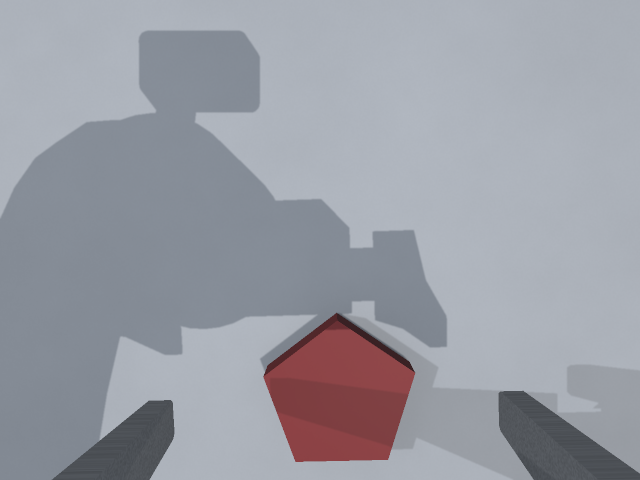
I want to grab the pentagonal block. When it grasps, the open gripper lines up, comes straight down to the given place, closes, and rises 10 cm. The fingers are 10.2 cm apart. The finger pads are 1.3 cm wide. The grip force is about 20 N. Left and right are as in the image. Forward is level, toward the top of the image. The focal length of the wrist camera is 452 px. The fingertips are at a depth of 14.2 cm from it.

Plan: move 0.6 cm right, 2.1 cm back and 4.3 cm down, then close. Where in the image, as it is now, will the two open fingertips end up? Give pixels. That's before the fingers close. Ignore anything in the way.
[223, 418] and [471, 411]

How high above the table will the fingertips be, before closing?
0.5 cm

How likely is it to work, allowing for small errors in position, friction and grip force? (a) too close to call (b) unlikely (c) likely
c
